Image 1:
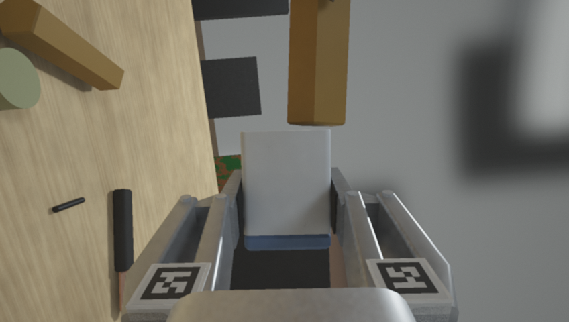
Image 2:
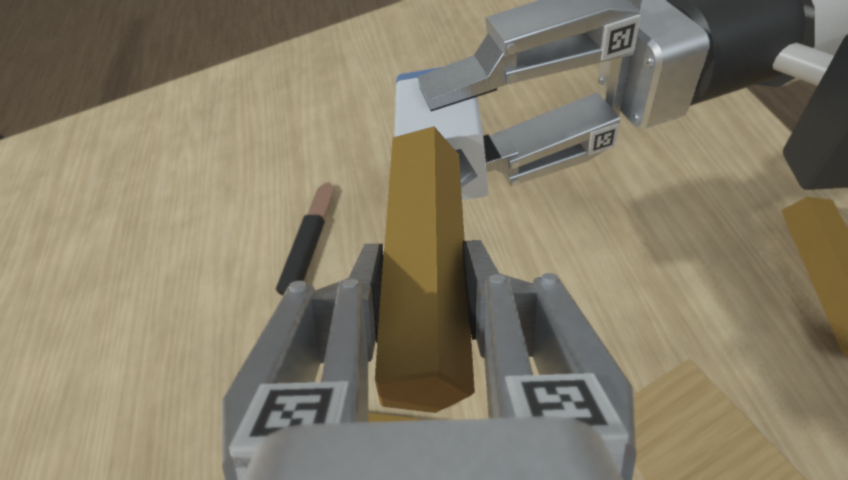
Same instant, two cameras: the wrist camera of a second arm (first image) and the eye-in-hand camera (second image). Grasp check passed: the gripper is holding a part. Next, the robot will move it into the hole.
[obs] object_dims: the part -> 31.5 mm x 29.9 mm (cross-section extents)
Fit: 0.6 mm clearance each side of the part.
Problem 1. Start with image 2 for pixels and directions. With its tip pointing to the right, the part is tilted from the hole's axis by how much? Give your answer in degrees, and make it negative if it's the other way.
1.1
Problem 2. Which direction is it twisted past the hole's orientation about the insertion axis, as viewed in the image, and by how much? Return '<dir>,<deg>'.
counterclockwise,8.3
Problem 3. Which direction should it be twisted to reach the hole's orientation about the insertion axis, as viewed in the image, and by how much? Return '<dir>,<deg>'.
clockwise,8.3
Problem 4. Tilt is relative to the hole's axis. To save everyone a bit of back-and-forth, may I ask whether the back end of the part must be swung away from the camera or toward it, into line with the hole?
Away
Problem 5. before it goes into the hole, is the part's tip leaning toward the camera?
no
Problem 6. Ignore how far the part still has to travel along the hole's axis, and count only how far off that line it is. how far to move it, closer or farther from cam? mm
farther, 16.2 mm
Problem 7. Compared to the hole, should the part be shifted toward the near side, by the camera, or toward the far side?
Toward the far side, 16.2 mm.
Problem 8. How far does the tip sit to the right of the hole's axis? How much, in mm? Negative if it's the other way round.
-9.5
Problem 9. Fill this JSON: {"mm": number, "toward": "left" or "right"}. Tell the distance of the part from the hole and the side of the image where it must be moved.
{"mm": 9.5, "toward": "right"}
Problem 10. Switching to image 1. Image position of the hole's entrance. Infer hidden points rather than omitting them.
[285, 130]
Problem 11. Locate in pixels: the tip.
[316, 125]
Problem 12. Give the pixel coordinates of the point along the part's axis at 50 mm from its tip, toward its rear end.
[319, 32]
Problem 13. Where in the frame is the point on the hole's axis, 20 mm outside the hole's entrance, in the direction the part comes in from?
[284, 92]
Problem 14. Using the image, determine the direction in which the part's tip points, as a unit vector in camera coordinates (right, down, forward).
[-0.03, 1.00, 0.09]
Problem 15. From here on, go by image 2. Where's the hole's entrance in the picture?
[443, 173]
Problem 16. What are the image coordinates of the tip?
[422, 152]
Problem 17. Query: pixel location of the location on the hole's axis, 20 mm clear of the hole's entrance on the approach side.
[445, 203]
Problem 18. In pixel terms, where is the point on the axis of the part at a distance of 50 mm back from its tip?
[422, 235]
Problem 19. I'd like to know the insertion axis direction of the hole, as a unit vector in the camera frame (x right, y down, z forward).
[-0.02, -0.80, 0.60]
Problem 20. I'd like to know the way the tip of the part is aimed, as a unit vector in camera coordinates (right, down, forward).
[0.00, -0.78, 0.63]
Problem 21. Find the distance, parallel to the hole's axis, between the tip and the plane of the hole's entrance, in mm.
2.7 mm
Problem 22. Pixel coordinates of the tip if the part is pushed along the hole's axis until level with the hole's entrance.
[422, 148]
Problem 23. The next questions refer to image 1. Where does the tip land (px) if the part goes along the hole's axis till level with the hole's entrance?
[316, 130]
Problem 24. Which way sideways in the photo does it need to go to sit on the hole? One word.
left
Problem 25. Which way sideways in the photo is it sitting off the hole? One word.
right
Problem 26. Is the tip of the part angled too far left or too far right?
Too far left
